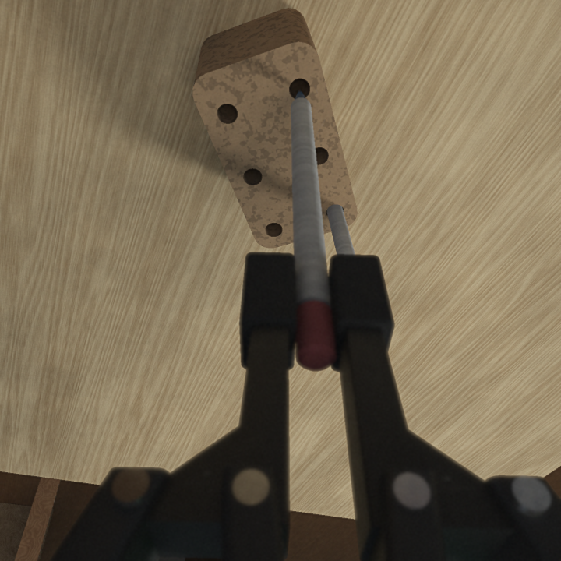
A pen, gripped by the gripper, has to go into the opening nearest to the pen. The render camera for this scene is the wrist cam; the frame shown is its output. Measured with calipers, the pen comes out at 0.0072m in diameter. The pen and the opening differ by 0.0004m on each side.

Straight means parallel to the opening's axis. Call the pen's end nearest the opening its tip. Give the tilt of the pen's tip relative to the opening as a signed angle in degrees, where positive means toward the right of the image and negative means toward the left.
+4°
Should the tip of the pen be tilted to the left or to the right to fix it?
The tip should be tilted to the left.
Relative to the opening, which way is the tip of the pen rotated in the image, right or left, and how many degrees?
Right, 4 degrees
